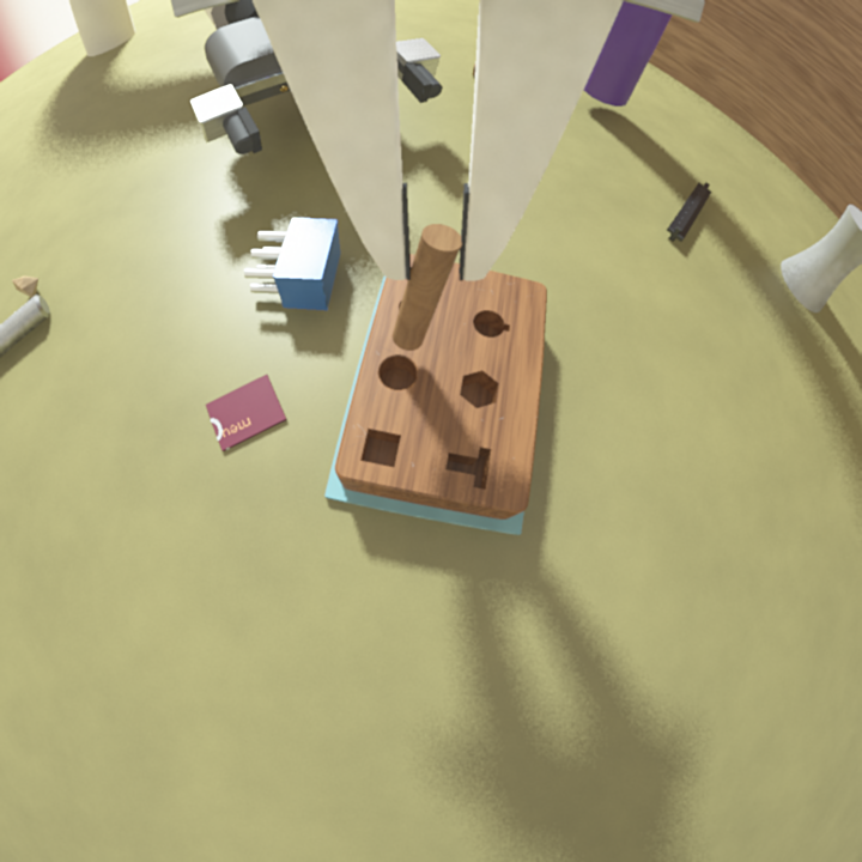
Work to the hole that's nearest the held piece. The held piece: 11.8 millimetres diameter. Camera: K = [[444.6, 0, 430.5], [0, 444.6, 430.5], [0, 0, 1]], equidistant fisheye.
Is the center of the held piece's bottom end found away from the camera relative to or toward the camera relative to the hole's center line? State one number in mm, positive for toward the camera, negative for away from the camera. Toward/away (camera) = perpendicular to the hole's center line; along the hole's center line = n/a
-9

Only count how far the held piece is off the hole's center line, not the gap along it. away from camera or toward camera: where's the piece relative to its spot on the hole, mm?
away from camera, 9 mm

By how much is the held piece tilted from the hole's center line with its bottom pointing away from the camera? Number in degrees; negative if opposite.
-6.5

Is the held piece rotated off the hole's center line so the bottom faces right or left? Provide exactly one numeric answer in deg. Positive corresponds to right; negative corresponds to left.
-7.8

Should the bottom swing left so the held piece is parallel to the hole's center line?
No

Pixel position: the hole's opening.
(398, 372)

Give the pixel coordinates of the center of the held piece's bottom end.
(407, 337)

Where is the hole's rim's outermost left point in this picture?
(379, 370)

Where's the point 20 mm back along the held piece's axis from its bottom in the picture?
(419, 303)

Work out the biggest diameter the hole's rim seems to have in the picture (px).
38 px

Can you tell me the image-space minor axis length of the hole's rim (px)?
34 px

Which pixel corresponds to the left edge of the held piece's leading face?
(392, 335)

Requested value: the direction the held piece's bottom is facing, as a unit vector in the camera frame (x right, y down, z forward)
[-0.23, 0.40, 0.88]

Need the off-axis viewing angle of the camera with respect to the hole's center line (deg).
25.9°

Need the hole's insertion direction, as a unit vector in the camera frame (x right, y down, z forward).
[-0.10, 0.31, 0.94]

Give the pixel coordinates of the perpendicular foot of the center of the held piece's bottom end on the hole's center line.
(399, 358)

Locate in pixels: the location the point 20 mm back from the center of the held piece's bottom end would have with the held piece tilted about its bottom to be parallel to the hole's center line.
(410, 307)

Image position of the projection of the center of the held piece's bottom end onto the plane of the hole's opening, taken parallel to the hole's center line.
(406, 352)
